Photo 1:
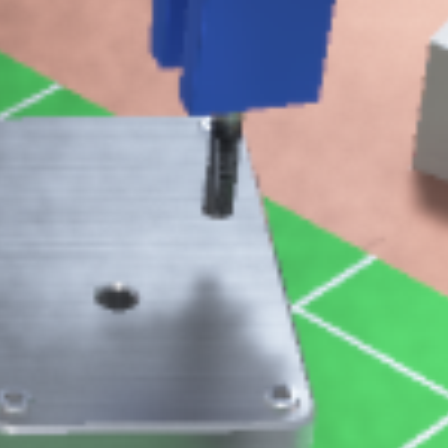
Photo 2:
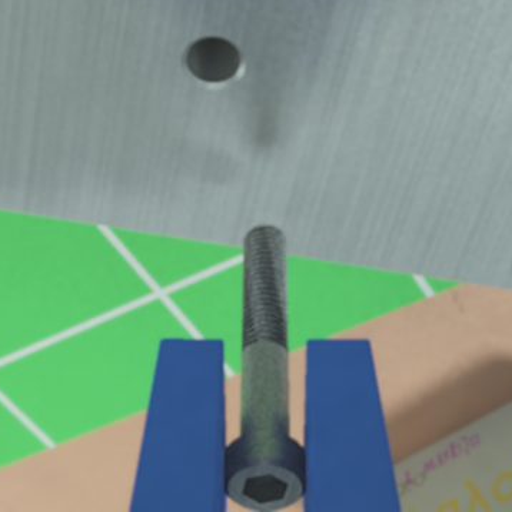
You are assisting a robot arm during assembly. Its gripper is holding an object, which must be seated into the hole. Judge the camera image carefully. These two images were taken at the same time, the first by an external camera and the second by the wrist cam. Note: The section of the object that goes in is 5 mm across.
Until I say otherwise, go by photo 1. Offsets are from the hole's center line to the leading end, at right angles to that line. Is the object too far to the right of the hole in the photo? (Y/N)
Y

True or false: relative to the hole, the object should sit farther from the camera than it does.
False

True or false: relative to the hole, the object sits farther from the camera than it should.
True

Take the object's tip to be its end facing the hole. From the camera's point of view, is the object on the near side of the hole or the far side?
The far side.
